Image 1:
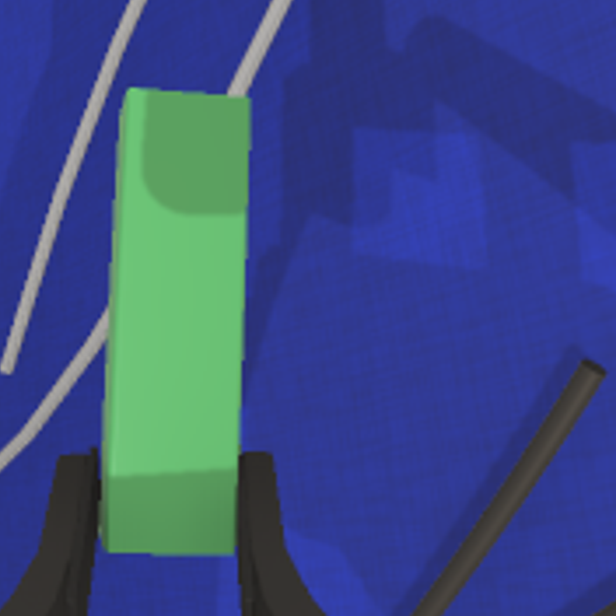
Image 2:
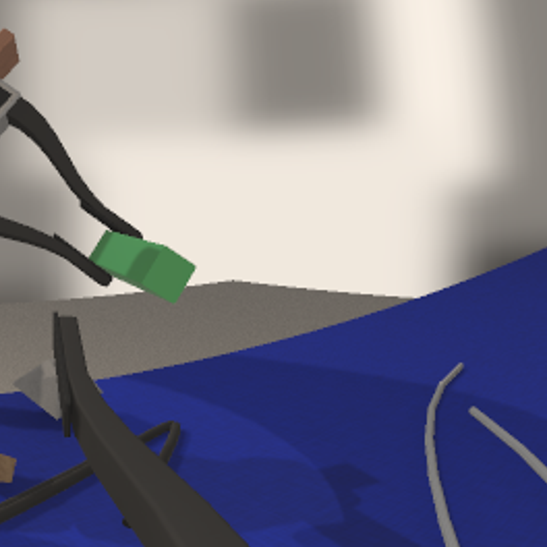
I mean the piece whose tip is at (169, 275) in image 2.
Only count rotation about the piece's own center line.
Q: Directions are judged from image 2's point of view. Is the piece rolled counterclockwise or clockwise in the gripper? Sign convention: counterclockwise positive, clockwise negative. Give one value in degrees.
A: 8
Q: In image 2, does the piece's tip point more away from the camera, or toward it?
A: Toward
